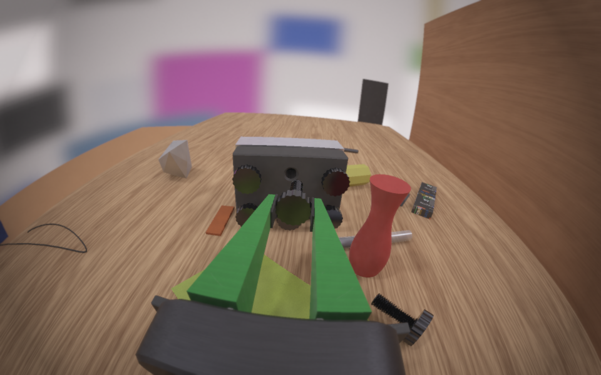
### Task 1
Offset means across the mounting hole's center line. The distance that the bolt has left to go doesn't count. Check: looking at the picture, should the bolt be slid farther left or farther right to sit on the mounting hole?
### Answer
Farther left

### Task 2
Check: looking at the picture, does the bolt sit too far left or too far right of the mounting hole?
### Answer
Too far right

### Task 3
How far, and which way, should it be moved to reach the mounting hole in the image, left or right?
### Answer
5 mm left

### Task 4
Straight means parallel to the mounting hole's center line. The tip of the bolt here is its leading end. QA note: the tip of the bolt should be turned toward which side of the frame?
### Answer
Left

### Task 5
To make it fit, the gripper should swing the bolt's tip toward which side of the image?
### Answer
Left
